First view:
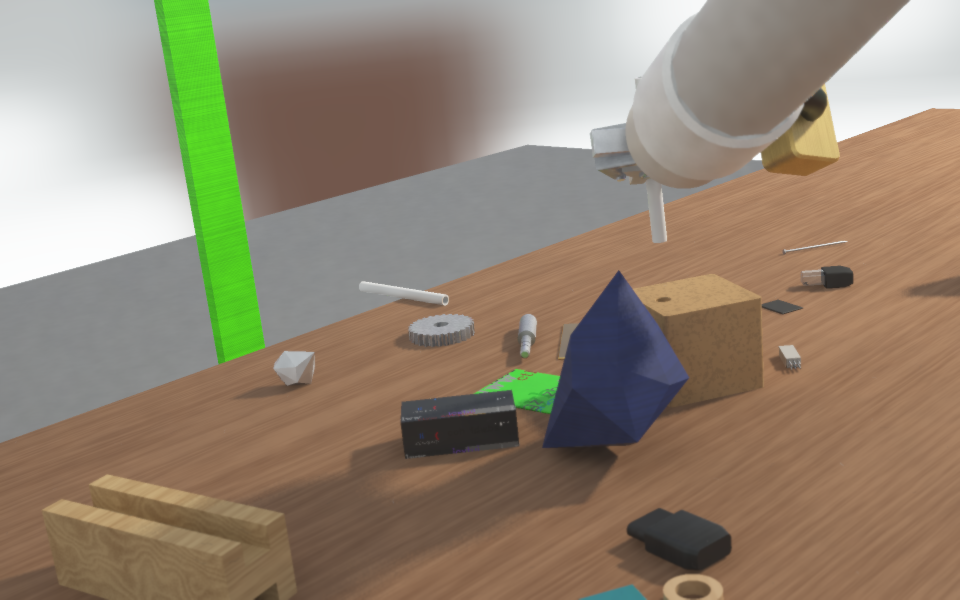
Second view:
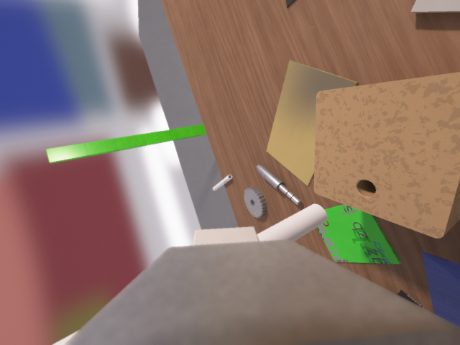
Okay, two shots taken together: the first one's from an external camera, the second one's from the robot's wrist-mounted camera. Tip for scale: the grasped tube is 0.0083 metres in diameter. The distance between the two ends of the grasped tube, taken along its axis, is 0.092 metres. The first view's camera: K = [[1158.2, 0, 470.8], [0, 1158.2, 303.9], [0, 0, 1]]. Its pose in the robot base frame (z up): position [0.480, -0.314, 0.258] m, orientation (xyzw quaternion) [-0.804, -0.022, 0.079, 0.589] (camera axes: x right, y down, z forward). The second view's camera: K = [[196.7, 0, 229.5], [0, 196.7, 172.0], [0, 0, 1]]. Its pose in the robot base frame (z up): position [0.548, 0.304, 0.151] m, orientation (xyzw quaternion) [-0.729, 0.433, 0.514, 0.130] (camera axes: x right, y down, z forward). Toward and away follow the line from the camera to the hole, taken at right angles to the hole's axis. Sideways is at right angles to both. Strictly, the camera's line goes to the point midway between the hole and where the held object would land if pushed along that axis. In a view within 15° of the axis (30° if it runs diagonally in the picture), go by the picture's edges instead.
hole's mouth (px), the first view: x=663, y=299
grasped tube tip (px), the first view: x=659, y=240
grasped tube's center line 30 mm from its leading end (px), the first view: x=654, y=189
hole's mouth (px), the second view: x=365, y=188
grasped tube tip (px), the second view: x=318, y=213
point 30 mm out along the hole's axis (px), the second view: x=325, y=209
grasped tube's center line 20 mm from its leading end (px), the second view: x=281, y=234
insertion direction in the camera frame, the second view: [0.86, -0.25, 0.44]
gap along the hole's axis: 35 mm
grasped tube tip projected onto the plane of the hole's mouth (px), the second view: x=365, y=188
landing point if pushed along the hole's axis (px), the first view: x=663, y=299
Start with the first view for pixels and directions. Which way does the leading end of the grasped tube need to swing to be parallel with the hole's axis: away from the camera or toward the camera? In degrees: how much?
toward, 1 degree
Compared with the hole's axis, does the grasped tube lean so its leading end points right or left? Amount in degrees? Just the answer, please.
right, 3 degrees
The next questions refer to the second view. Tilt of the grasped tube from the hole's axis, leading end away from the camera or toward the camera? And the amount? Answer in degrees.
toward, 2 degrees
